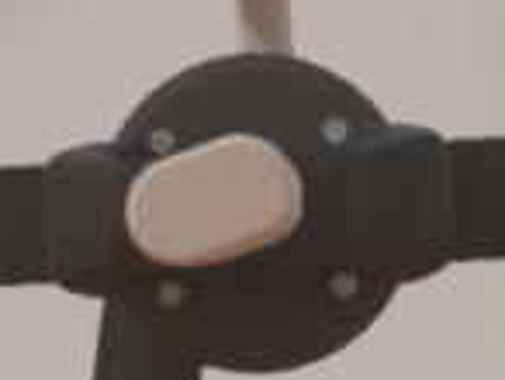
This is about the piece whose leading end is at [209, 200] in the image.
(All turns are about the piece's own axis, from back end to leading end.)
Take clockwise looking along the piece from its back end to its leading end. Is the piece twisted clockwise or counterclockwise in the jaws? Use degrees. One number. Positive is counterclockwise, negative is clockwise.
-16
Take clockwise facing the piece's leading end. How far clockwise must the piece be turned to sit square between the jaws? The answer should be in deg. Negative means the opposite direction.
+16
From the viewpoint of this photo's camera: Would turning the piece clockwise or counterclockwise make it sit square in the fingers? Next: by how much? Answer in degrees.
Clockwise, 16°
